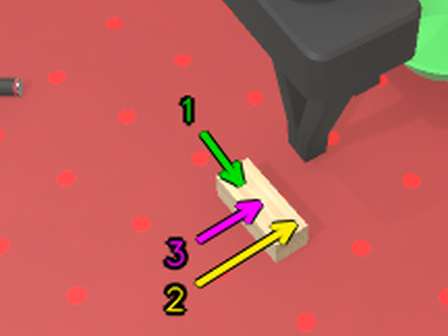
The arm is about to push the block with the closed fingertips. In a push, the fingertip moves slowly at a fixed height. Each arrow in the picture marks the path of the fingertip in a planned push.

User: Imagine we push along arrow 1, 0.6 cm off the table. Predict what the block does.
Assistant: It slides along with almost no turn.
